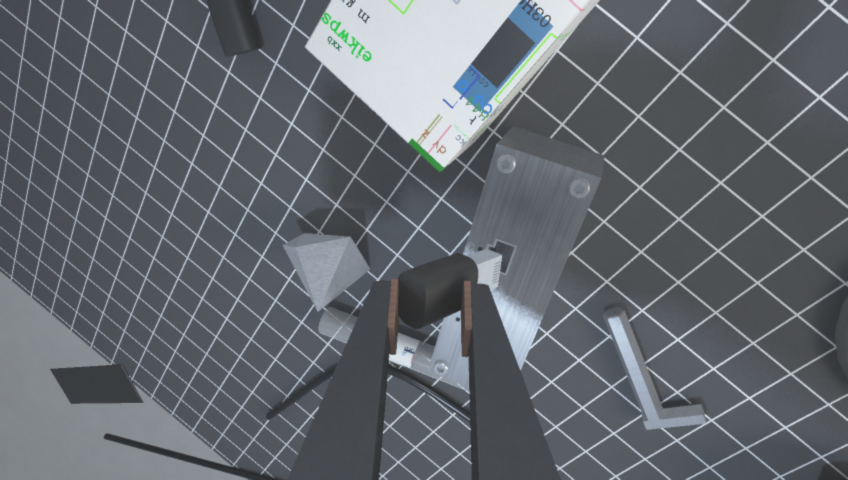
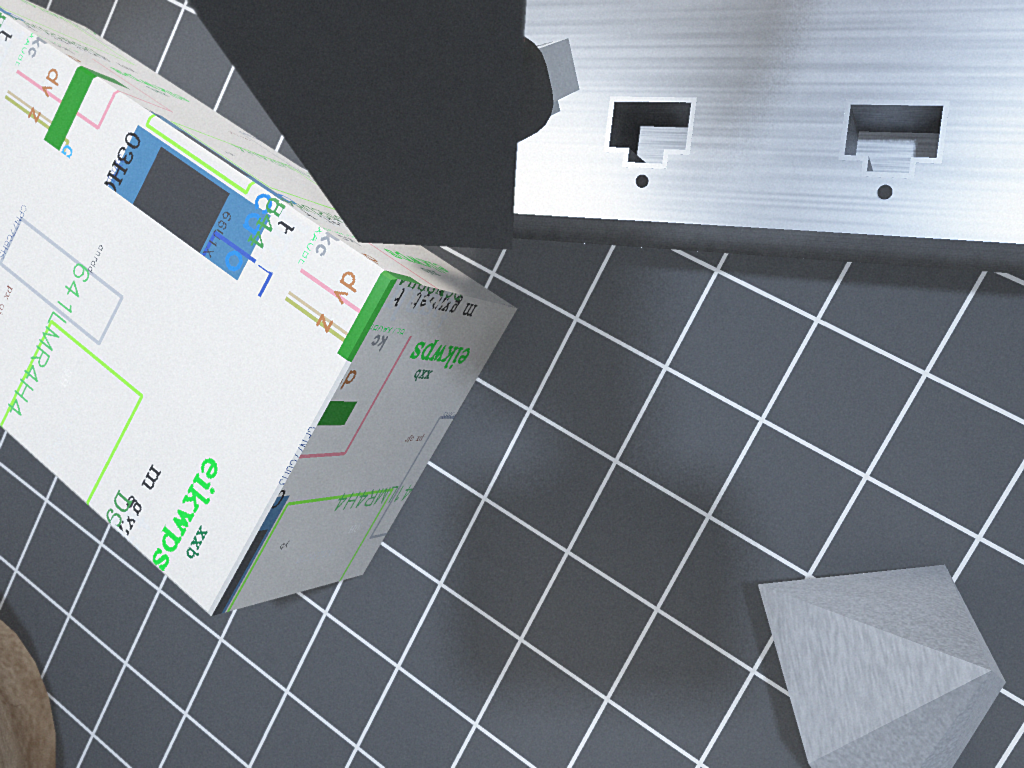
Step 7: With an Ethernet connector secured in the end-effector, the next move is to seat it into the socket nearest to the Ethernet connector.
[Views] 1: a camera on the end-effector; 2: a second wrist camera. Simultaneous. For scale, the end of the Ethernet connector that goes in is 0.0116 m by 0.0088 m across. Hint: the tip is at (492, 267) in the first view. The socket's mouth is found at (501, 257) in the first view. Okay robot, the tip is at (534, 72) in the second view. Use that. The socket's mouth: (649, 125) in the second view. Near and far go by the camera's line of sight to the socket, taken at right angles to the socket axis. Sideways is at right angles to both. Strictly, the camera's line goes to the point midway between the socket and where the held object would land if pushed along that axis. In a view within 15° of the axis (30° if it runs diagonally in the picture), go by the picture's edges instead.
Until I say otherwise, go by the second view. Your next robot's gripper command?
Swing the Ethernet connector's tail end 3° to the right and 25° toward the top of the picture, pivoting on its tip. Roll it 12° clockwise, as seen from its tail end. Move the Ethernet connector 8.6 mm to the right and 1.2 mm toward the bottom of the picture. Then push it straight in.
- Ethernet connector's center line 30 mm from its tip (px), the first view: (430, 292)
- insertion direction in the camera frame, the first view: [0.34, -0.39, 0.86]
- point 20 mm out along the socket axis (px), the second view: (609, 86)
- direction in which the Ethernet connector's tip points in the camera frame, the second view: [0.39, -0.40, 0.83]
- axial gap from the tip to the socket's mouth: 25.7 mm
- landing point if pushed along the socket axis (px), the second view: (595, 123)
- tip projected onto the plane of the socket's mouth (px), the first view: (507, 238)
